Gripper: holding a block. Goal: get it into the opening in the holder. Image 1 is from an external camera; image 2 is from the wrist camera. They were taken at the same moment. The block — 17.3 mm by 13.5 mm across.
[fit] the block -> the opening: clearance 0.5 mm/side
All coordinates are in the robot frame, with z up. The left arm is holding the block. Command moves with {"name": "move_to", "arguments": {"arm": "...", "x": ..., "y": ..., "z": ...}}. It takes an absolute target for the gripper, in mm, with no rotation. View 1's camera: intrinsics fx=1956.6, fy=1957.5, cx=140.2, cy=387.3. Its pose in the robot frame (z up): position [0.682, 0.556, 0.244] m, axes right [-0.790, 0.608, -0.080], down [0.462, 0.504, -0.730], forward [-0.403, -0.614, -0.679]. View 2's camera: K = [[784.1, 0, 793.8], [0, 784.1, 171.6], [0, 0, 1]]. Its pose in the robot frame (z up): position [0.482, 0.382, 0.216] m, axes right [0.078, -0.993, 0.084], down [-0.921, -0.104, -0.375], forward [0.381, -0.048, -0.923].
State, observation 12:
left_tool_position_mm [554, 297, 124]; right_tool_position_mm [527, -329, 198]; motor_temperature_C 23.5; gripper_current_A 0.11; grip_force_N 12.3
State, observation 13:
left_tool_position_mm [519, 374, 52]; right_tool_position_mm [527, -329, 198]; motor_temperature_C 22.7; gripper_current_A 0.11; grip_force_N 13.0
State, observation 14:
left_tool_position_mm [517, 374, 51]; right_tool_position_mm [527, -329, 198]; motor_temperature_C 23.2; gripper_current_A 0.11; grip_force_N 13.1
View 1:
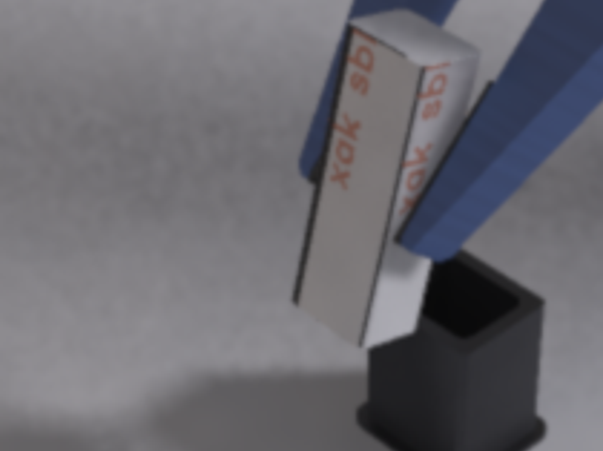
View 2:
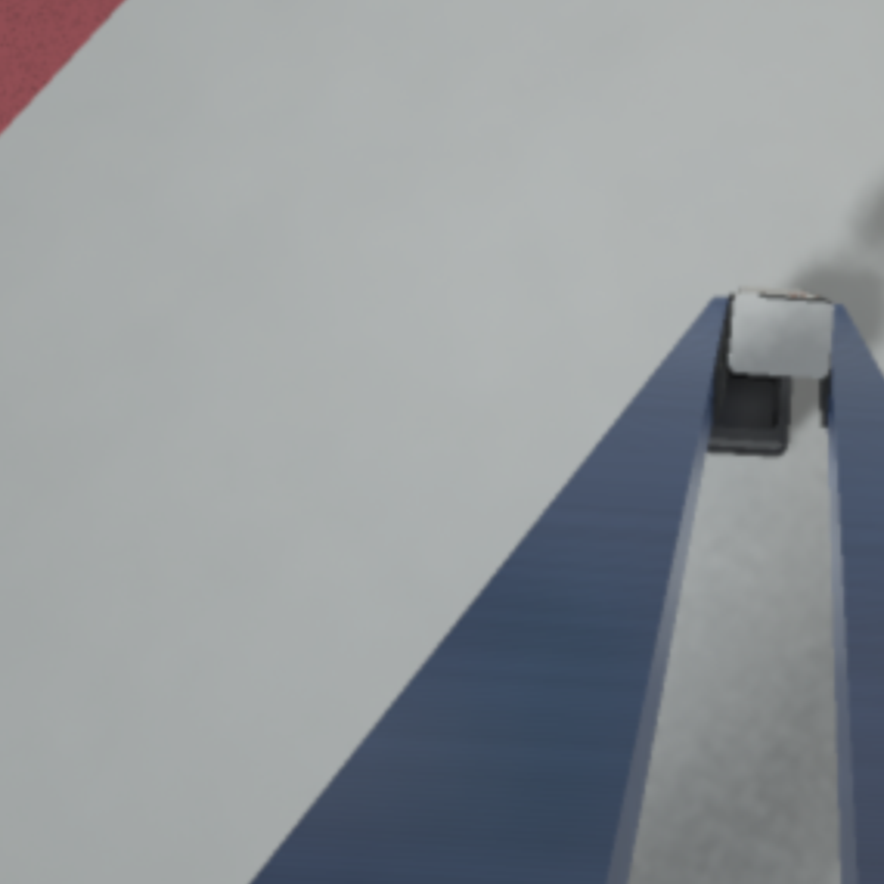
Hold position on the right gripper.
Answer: {"name": "move_to", "arguments": {"arm": "right", "x": 527, "y": -329, "z": 198}}
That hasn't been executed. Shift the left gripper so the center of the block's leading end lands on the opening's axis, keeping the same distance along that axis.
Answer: {"name": "move_to", "arguments": {"arm": "left", "x": 499, "y": 380, "z": 51}}
